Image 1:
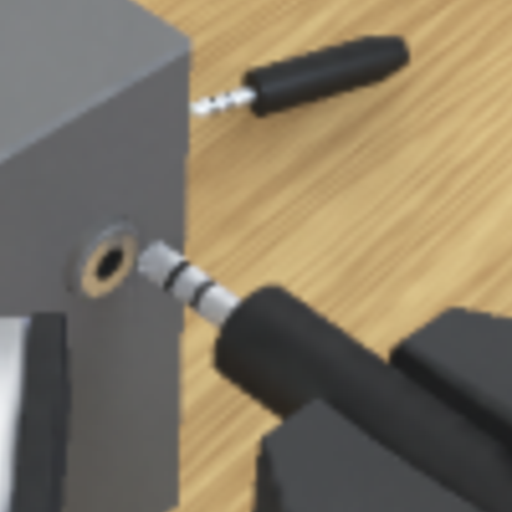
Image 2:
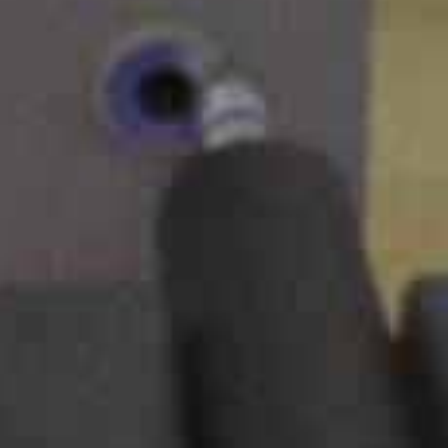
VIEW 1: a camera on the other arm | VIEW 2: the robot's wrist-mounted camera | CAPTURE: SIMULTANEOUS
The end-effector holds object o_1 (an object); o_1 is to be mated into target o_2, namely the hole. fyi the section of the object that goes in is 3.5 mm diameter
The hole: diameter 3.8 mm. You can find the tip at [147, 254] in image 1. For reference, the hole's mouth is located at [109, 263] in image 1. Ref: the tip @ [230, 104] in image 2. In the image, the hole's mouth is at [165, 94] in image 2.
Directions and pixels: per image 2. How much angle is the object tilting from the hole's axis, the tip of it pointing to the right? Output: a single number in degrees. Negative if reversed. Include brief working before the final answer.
Tip at [230, 104]
30 mm back along its center line: [288, 405]
If it were straight, that would be at [288, 405]
The difference has a component of 0.1 px to the right
At about 23.61 px/mm, that's 0.1 / 23.61 = 0.0 mm
Its rear end leans asin(0.0 / 30) = 0° that way
Answer: 0

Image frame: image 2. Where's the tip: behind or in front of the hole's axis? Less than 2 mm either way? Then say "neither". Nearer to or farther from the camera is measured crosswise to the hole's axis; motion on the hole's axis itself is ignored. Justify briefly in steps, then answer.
Image 2: tip at [230, 104], hole at [165, 94]
Image 1: tip at [147, 254], hole at [109, 263]
Let g be the gap along the axis, d the offset away from image 2's camera, and s the offset to the right in image 2
s ≈ 3.7 mm
In image 2 it looks 1.1 mm out along the axis: 0.44 g + 0.9 d - 0.04 s = 1.1
In image 1 it looks 2.5 mm out along the axis: 0.85 g + 0.47 d + 0.25 s = 2.5
Solving: g = 1.5 mm, d = 0.7 mm
Answer: neither

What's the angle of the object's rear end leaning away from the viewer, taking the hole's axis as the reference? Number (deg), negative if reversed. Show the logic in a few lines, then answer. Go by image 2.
If it were straight, the object would be seen about 27° from end-on
It's seen about 27° from end-on
Its rear end leans 27 - 27 = 0°
Answer: 0
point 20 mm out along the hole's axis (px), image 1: [256, 373]
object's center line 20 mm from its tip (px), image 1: [296, 363]
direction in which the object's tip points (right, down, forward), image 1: [-0.71, -0.54, 0.46]
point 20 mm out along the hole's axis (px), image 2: [185, 270]
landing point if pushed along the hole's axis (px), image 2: [228, 94]
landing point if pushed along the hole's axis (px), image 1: [137, 247]
